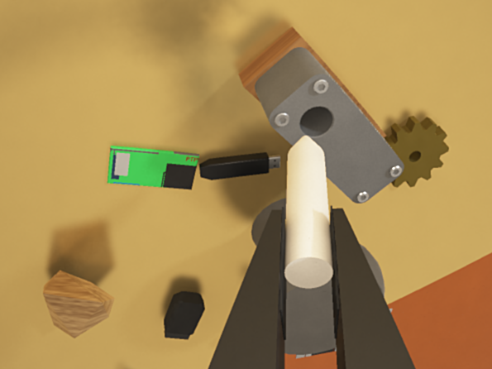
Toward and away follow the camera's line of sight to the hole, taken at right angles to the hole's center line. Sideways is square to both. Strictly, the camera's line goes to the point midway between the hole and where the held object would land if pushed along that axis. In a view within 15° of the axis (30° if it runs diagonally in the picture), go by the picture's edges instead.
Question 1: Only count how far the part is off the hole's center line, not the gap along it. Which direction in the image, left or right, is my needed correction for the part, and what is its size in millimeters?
Right, 7.6 mm
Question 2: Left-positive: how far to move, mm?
-7.6 mm
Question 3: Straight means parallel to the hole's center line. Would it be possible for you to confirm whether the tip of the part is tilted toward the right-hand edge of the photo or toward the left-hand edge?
It is tilted toward the right-hand edge.
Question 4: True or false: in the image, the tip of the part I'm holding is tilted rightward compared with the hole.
True
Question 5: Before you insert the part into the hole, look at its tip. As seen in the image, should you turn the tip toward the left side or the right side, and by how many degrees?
The left side, 14 degrees
